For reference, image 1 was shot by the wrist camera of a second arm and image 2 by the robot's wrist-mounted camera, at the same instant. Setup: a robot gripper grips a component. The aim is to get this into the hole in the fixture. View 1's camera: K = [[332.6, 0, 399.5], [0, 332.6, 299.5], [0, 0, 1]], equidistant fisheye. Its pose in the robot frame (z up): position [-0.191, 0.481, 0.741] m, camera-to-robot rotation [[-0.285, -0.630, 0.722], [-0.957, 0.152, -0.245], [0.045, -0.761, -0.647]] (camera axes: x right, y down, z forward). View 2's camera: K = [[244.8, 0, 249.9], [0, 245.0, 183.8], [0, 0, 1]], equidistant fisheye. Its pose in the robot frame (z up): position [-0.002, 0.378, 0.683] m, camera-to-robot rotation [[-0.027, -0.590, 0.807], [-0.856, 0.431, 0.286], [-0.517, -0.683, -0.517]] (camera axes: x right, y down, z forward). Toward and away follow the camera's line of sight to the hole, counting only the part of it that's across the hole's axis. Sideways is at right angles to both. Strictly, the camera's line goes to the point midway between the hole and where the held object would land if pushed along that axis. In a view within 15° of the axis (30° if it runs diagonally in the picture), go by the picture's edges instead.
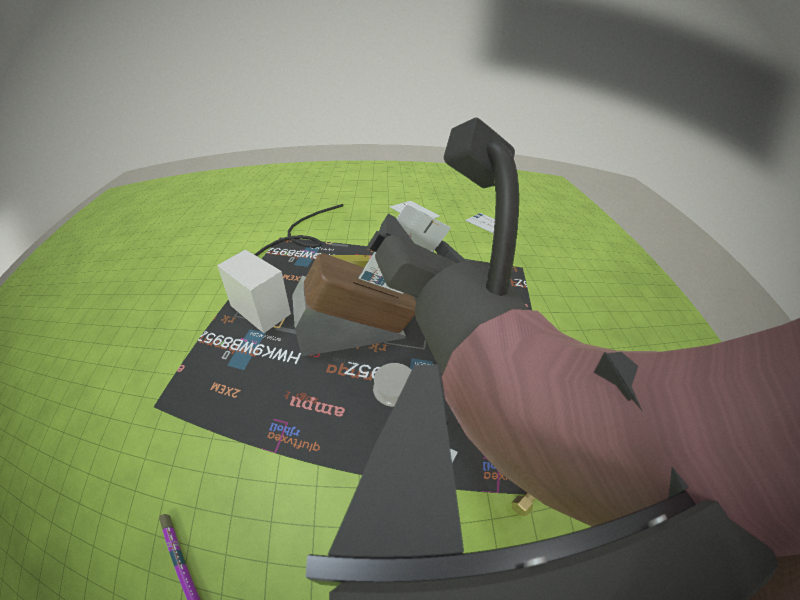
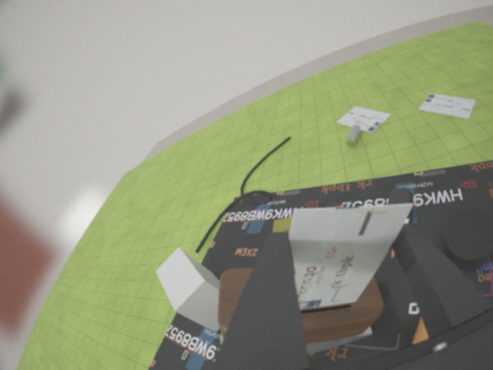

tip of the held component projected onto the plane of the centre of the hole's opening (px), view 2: (315, 310)
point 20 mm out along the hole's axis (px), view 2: (320, 297)
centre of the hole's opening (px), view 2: (313, 310)
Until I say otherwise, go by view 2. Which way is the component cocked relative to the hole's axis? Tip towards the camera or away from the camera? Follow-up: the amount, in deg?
0°
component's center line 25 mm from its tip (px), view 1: (394, 267)
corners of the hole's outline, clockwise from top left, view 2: (271, 312), (351, 303), (352, 306), (272, 315)
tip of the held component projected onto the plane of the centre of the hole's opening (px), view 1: (378, 290)
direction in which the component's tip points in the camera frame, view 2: [0.00, 0.81, 0.59]
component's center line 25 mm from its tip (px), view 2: (326, 287)
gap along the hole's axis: 6.2 mm
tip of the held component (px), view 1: (381, 286)
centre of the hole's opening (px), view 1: (377, 290)
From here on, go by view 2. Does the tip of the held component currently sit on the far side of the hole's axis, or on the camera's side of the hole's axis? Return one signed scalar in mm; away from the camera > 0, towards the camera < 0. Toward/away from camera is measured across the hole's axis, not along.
0.7
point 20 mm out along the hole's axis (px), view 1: (387, 275)
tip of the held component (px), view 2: (317, 306)
